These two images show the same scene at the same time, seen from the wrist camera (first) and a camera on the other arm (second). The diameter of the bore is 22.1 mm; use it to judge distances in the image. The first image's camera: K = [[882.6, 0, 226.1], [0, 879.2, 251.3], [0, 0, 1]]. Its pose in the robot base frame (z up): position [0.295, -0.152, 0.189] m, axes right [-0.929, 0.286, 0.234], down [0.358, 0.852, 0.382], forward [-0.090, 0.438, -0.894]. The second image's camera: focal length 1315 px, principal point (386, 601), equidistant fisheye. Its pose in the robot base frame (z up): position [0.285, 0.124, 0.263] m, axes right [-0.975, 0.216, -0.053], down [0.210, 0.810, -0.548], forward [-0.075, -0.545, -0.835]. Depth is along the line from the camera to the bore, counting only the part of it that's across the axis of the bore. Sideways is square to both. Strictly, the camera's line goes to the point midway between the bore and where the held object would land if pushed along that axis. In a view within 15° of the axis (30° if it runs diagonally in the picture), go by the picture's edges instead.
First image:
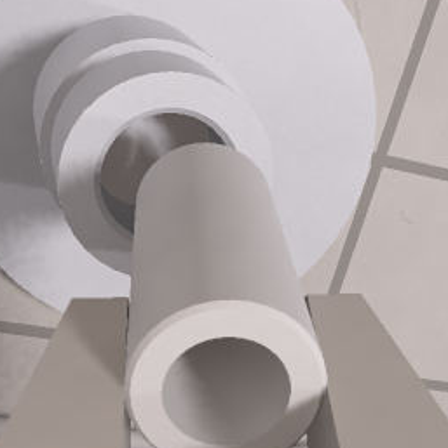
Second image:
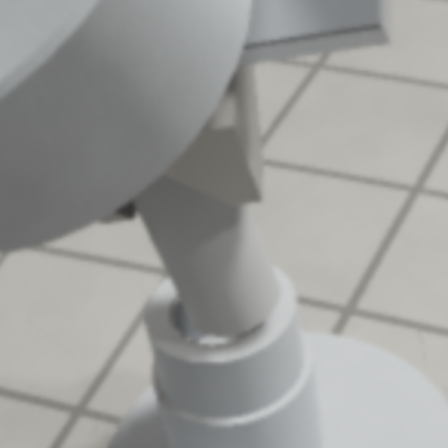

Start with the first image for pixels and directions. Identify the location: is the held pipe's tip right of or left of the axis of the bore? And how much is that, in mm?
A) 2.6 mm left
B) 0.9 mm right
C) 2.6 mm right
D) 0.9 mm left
C
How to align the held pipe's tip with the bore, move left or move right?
left
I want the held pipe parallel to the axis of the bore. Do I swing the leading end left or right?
left
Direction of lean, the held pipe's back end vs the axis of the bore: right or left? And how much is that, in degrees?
9.4° left
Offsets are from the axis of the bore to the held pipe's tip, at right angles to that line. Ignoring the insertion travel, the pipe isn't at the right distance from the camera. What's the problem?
It's too far from the camera.
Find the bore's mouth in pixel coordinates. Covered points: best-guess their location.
(168, 180)
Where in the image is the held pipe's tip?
(204, 207)
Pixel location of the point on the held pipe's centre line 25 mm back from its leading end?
(212, 277)
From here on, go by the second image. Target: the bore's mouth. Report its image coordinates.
(219, 307)
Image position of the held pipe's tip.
(234, 301)
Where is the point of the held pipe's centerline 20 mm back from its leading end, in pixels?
(206, 238)
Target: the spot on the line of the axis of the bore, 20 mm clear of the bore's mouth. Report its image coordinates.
(206, 243)
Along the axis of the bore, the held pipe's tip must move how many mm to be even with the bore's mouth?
5.0 mm
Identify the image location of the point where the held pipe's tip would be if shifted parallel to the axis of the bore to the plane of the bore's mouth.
(237, 317)
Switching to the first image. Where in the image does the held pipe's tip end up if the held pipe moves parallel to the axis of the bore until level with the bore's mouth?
(197, 197)
